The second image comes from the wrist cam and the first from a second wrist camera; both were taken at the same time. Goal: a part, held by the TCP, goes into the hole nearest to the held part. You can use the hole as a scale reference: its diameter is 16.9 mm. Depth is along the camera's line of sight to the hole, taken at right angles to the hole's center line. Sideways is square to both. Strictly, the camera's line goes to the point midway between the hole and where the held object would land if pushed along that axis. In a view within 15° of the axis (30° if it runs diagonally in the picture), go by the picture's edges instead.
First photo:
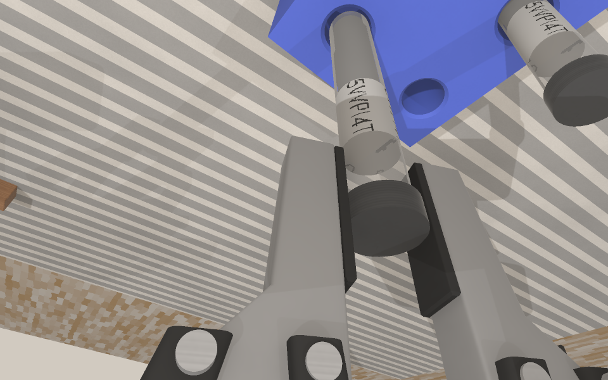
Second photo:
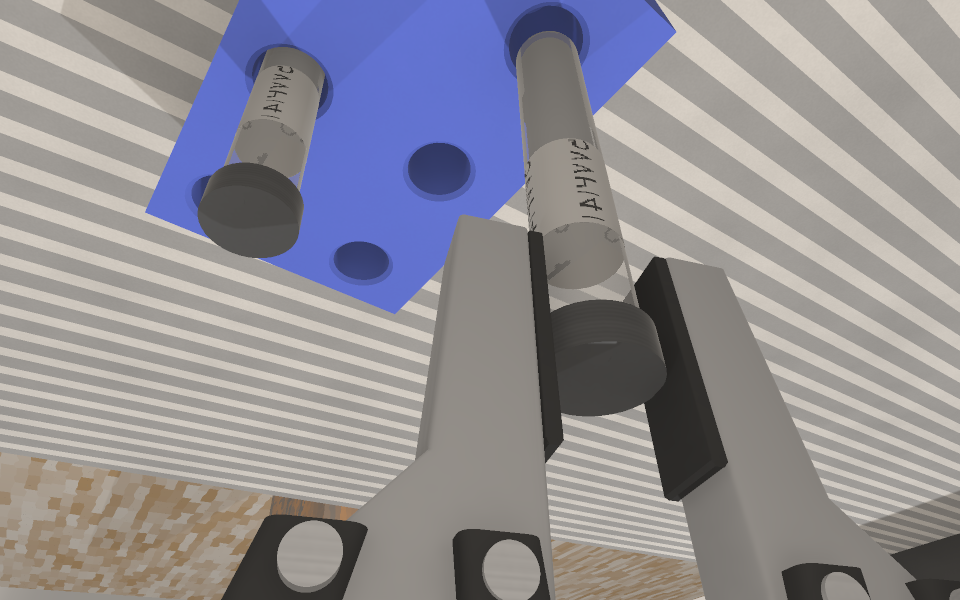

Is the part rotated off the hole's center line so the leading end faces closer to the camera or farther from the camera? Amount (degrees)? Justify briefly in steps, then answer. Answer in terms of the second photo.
Leading end at [546, 60]
50 mm back along its center line: [568, 200]
If it were straight, that would be at [590, 202]
The difference has a component of 8.8 px closer to the camera
At about 4.5 px/mm, that's 8.8 / 4.5 = 2.0 mm
Its rear end leans asin(2.0 / 50) = 2° that way, so its leading end points farther from the camera
=> farther, 2°
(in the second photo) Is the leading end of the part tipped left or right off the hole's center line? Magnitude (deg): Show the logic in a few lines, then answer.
Leading end at [546, 60]
50 mm back along its center line: [568, 200]
If it were straight, that would be at [590, 202]
The difference has a component of 20.0 px left
At about 6.12 px/mm, that's 20.0 / 6.12 = 3.3 mm
Its rear end leans asin(3.3 / 50) = 4° that way, so its leading end points right
=> right, 4°
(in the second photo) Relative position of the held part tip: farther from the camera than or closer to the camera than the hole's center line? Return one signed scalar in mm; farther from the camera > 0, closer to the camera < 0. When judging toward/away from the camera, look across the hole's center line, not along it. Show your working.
The second photo: leading end at [546, 60], hole at [546, 47]
The first photo: leading end at [349, 30], hole at [347, 33]
Let g be the gap along the axis, d the offset away from the second photo's camera, and s the offset to the right in the second photo
s ≈ -0.9 mm
In the second photo it looks 2.6 mm out along the axis: 0.45 g + 0.89 d + 0.01 s = 2.6
In the first photo it looks -0.8 mm out along the axis: 0.41 g - 0.88 d + 0.25 s = -0.8
Solving: g = 2.3 mm, d = 1.7 mm
=> 1.7
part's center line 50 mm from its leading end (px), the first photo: [364, 118]
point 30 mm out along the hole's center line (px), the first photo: [348, 76]
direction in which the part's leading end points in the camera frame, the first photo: [0.00, -0.75, 0.66]
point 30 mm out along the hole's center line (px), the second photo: [570, 119]
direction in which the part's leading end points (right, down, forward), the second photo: [0.00, -0.75, 0.66]
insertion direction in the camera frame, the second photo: [-0.07, -0.75, 0.65]
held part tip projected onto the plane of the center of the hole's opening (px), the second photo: [545, 55]
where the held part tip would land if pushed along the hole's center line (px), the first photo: [348, 27]
